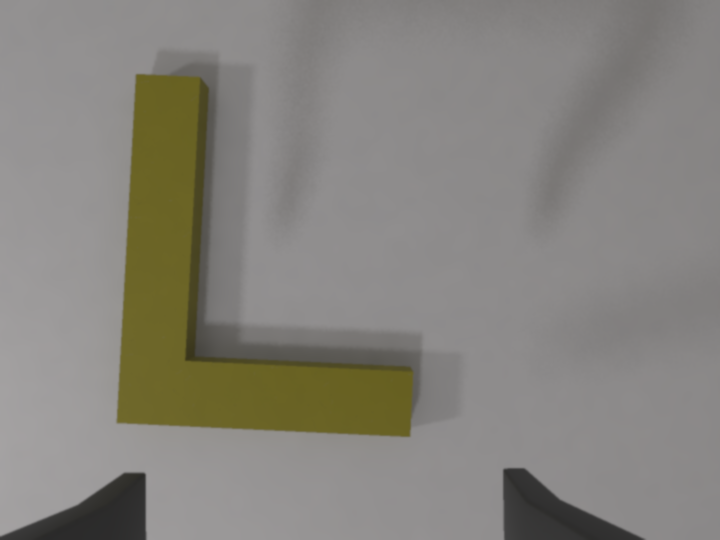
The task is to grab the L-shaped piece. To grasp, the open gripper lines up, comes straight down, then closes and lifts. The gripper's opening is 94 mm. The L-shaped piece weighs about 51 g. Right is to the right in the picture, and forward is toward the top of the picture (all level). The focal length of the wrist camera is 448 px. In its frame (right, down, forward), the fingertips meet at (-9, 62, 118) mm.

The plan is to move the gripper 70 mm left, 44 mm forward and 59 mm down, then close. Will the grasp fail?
No.

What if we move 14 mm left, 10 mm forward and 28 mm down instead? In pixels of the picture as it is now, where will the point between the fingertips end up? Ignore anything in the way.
(290, 431)

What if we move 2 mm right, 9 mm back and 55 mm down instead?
(340, 456)

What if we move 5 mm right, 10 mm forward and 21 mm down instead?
(345, 440)

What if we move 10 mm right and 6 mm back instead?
(363, 528)

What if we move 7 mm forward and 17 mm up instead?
(318, 516)
